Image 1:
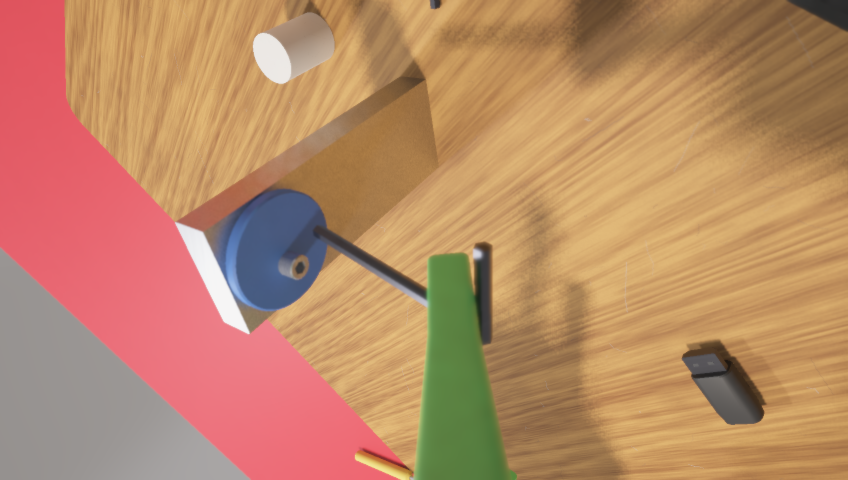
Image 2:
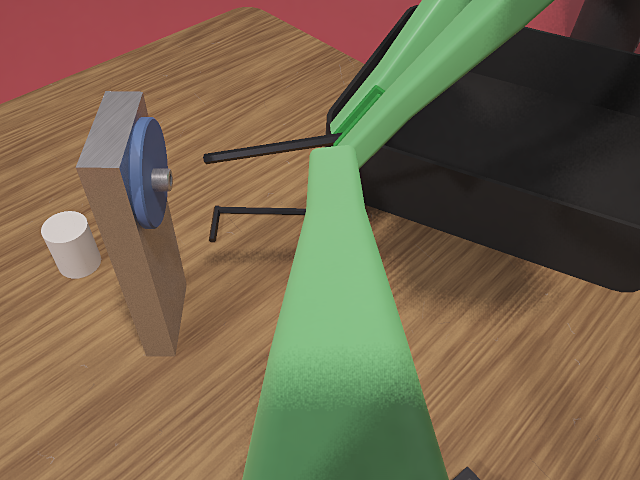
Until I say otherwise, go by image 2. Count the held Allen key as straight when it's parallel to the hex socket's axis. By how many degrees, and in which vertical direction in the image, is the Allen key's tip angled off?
9° down
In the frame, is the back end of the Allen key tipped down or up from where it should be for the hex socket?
up
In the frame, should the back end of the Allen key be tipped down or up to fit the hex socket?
down
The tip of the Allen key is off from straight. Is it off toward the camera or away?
away
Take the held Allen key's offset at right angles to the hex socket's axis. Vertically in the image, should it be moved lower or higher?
Lower
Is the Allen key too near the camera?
No
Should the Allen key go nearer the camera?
Yes
